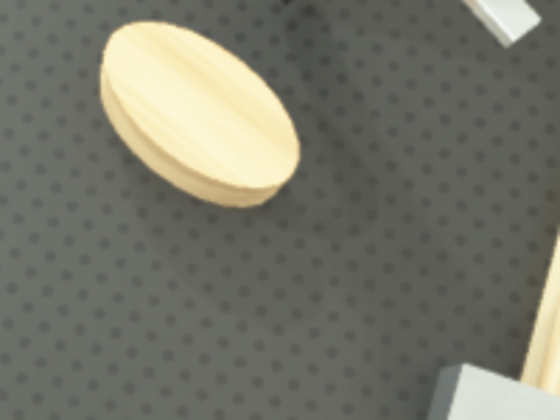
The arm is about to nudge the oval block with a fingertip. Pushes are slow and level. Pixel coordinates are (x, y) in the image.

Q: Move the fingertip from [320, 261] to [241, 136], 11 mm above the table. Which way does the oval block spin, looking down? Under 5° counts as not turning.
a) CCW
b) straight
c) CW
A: a
